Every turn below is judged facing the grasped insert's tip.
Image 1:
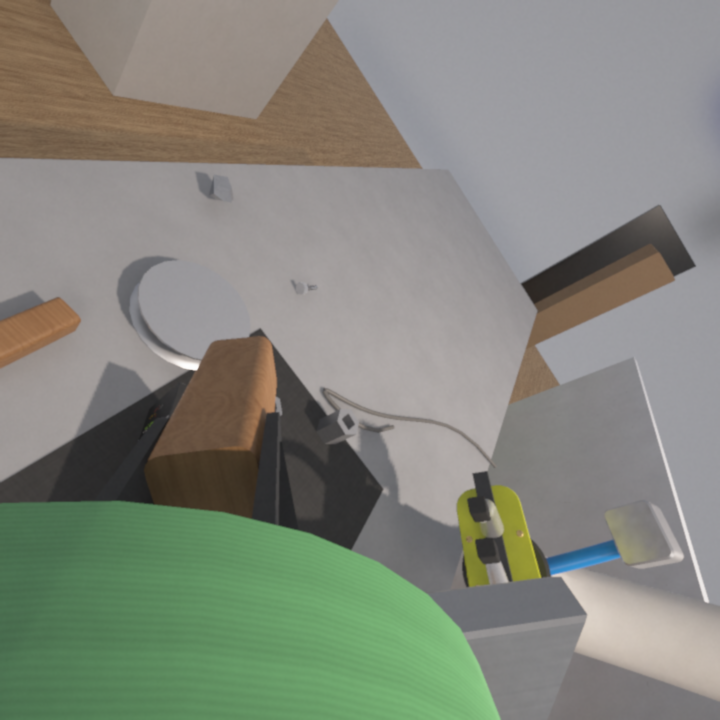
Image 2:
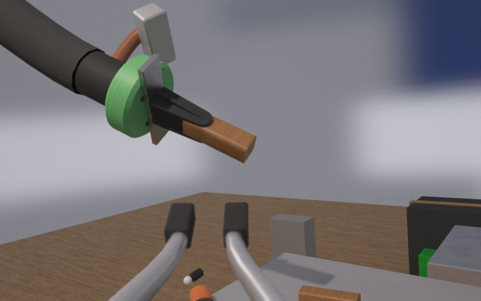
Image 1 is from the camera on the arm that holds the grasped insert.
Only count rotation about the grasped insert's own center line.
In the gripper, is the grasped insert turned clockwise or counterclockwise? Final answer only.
Clockwise
